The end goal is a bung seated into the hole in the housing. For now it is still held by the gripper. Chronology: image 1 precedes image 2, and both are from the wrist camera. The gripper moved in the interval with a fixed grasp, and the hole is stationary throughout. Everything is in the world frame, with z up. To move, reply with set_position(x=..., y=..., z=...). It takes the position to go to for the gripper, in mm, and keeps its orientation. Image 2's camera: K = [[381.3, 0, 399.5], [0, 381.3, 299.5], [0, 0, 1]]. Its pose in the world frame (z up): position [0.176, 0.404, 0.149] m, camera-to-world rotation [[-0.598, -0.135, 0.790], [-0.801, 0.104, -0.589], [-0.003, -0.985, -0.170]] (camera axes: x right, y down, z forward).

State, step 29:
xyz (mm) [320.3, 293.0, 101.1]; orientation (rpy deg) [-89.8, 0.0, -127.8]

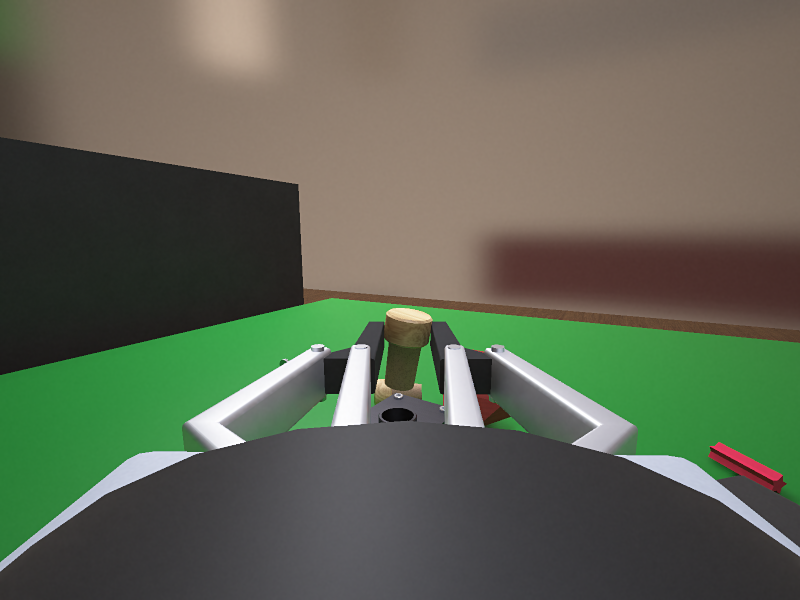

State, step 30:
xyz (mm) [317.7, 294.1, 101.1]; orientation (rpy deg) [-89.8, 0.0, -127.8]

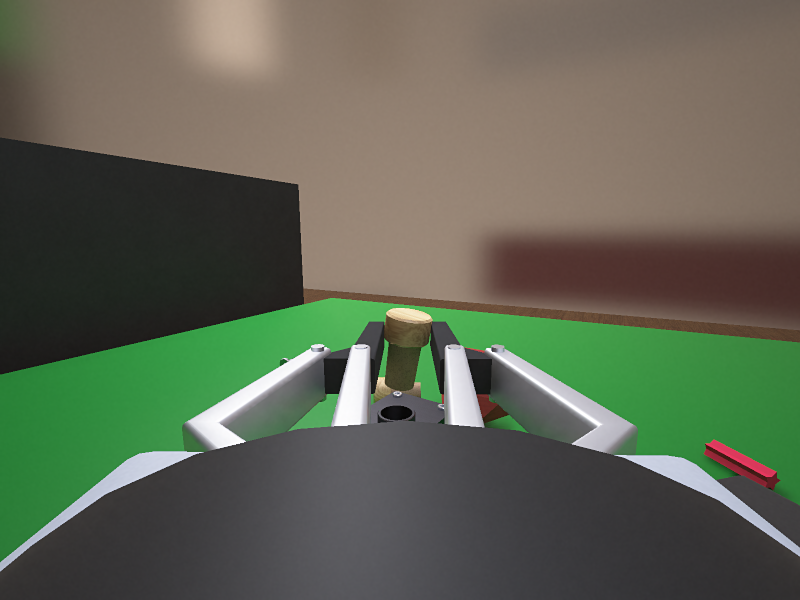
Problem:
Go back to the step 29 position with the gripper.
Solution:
set_position(x=320.3, y=293.0, z=101.1)
